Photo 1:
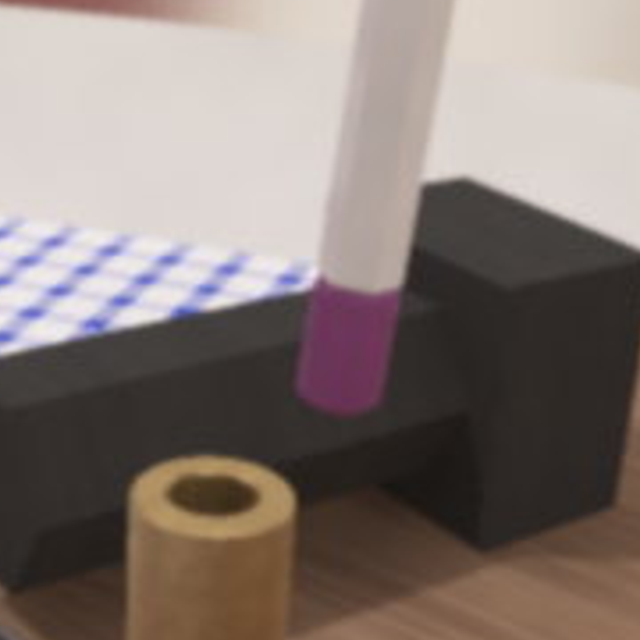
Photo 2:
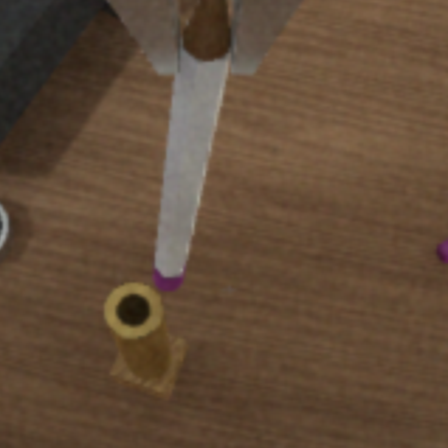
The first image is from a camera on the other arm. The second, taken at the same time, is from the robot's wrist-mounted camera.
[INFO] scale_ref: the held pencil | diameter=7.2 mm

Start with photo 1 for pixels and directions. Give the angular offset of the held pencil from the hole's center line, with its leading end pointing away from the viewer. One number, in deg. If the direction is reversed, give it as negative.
2
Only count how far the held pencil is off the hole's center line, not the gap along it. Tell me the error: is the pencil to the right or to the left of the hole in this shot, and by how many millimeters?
To the right, 10.1 millimeters
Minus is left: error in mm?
10.1 mm
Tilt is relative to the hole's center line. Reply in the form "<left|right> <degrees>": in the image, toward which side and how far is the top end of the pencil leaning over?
right 4
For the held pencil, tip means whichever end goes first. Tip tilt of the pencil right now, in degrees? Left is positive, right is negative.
+4°
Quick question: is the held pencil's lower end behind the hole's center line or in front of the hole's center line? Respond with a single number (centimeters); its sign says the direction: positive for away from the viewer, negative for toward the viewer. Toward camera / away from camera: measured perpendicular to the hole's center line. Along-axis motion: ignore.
0.19
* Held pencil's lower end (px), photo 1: (336, 401)
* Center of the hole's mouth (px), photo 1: (213, 492)
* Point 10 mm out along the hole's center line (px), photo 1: (218, 387)
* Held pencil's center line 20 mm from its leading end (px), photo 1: (376, 181)
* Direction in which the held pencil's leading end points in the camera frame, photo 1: [-0.14, 0.85, 0.51]
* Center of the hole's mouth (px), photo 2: (133, 309)
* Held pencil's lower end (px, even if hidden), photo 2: (167, 278)
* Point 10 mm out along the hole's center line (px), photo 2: (130, 299)
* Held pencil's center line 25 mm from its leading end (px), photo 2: (173, 243)
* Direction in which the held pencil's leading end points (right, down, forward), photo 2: [-0.09, 0.49, 0.87]
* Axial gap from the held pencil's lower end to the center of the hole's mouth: 0.87 cm
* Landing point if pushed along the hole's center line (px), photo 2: (169, 288)
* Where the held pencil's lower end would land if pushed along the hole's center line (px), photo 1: (328, 490)
